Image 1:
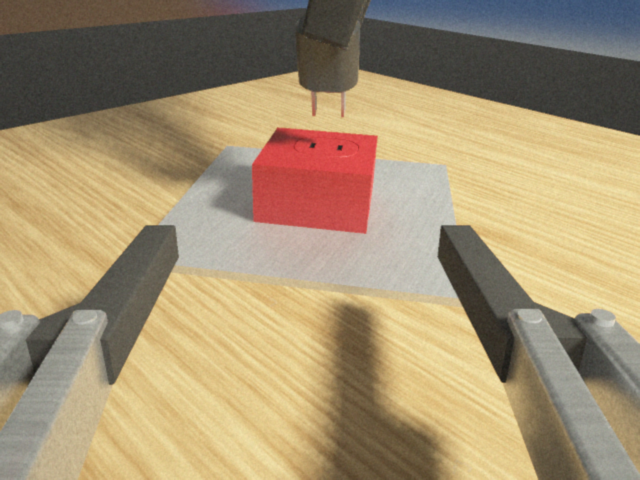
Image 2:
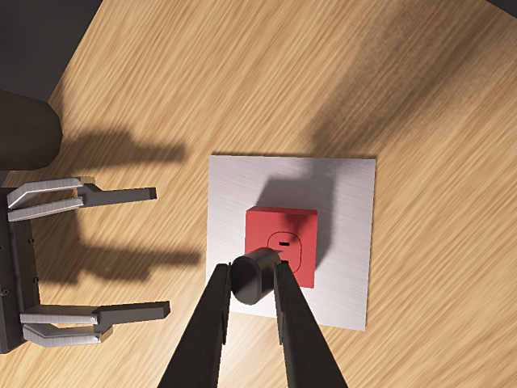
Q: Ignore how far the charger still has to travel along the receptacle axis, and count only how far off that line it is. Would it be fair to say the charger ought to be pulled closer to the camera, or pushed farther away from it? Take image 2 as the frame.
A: pulled
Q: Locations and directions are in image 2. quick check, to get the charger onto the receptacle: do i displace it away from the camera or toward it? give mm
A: toward the camera, 1.0 mm
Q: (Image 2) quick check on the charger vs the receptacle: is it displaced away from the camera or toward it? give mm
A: away from the camera, 1.0 mm
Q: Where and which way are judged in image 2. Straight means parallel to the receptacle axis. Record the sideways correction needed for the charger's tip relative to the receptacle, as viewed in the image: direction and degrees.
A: Left, 18°
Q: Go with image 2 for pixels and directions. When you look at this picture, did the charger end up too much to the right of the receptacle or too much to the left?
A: left
